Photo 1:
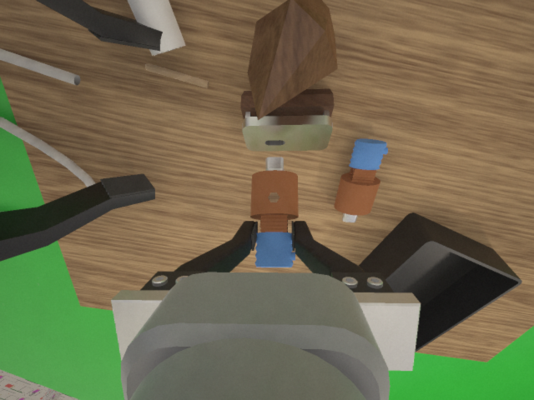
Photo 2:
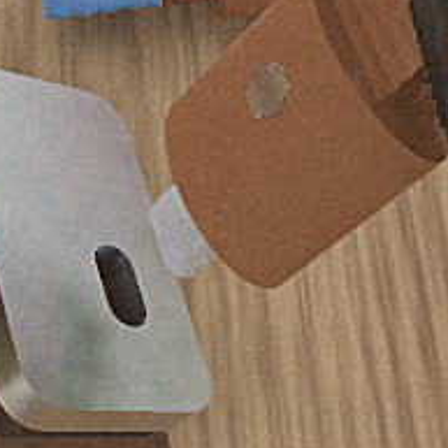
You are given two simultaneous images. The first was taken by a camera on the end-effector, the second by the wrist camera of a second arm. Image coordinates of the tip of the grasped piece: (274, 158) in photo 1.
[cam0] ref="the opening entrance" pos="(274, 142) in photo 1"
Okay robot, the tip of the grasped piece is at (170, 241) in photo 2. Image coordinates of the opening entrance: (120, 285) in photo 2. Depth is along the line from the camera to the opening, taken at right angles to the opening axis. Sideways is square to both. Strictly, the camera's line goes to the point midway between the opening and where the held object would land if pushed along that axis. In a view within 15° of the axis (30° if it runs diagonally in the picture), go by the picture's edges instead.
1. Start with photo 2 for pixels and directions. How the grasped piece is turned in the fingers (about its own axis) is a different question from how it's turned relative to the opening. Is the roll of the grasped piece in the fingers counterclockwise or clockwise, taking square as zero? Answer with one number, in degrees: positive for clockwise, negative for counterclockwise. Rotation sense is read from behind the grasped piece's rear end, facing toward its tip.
0
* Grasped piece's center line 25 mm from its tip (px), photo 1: (274, 194)
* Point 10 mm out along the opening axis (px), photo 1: (274, 156)
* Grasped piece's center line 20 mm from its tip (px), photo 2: (268, 154)
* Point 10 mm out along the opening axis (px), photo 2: (163, 247)
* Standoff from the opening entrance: 11.6 mm
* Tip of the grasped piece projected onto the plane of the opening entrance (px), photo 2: (120, 285)
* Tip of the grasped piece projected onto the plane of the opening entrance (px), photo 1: (274, 142)
